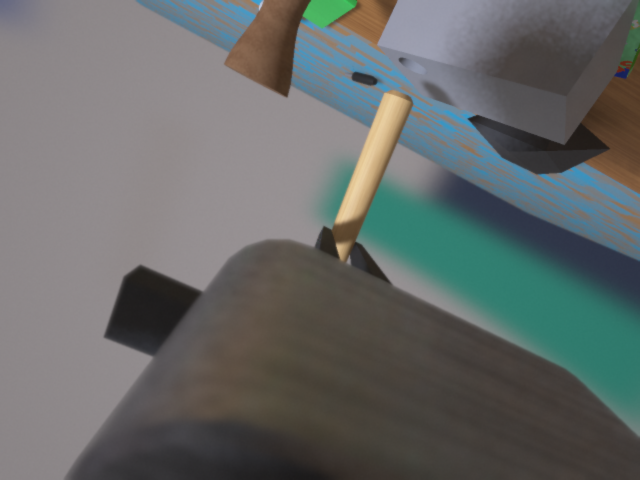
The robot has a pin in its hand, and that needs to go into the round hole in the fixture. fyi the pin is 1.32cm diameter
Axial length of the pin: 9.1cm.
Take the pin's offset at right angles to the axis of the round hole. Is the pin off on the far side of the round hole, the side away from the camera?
No

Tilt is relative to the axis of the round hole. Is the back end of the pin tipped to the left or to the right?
right

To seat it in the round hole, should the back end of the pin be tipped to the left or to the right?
left

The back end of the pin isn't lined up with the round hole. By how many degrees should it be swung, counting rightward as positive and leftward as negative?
-6°

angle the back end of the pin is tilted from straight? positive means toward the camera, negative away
-4°

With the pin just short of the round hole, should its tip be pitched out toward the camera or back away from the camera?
Back away from the camera

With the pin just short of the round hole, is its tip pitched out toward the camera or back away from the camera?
Out toward the camera

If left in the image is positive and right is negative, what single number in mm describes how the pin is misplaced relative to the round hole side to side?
-0.8 mm

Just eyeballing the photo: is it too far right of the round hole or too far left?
It's too far right.
